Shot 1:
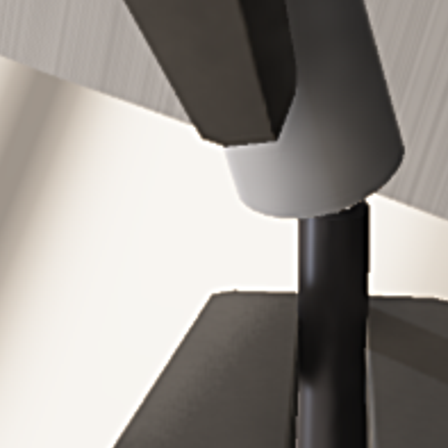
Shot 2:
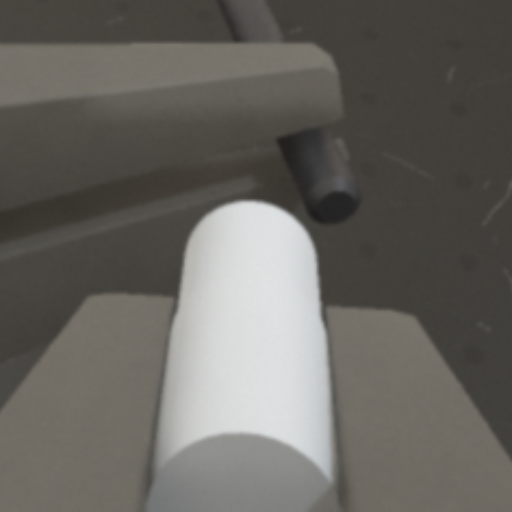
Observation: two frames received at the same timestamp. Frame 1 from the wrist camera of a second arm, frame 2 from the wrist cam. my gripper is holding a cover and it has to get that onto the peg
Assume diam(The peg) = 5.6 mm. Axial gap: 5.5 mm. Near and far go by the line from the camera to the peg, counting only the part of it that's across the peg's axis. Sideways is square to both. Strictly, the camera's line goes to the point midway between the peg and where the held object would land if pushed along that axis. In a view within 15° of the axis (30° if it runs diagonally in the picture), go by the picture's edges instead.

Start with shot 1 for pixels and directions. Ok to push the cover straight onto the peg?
Not yet. Swing the cover's back end 15° right and 12° to the far side, pivoting on its leading end. Move the cover 1.0 mm right and 9.6 mm to the far side. Then slide it straight on.
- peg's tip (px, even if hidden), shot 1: (334, 194)
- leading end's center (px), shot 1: (320, 169)
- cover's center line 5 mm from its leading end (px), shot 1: (301, 105)
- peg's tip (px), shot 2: (336, 207)
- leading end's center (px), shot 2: (250, 261)
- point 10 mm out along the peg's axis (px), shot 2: (368, 278)
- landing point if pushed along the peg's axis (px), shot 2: (237, 222)
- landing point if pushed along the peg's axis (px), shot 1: (319, 247)
